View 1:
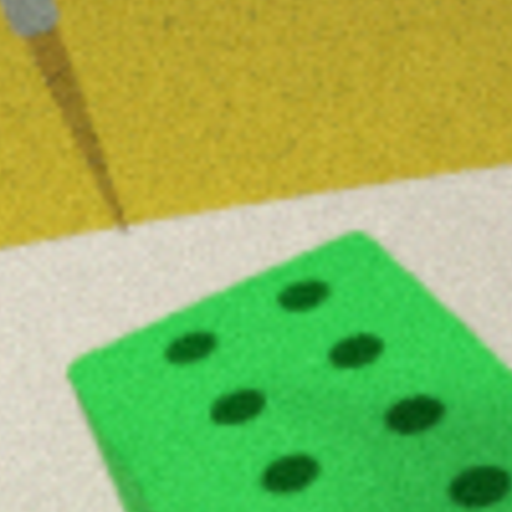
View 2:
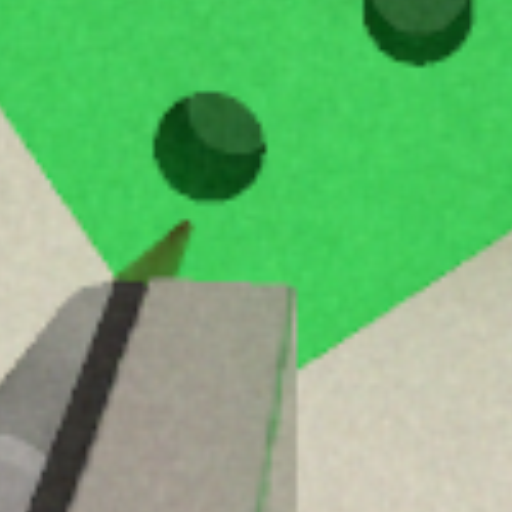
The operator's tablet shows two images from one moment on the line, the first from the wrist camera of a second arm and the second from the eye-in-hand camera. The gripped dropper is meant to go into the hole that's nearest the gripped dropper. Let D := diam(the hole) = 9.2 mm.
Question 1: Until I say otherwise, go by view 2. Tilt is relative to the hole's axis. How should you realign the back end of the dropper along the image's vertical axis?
Tilt it up

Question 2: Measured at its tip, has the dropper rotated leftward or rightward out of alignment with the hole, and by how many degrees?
Rightward, 3°

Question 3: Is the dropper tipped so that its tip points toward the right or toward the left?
Its tip points toward the right.

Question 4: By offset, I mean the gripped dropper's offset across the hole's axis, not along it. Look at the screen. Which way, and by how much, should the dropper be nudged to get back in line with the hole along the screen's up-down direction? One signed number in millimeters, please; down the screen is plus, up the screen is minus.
-3.6 mm

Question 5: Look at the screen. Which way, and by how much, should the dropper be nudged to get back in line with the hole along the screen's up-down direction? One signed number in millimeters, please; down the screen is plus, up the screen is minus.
-3.6 mm

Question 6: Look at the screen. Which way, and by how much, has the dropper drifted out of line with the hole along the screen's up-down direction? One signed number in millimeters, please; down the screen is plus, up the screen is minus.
+3.6 mm
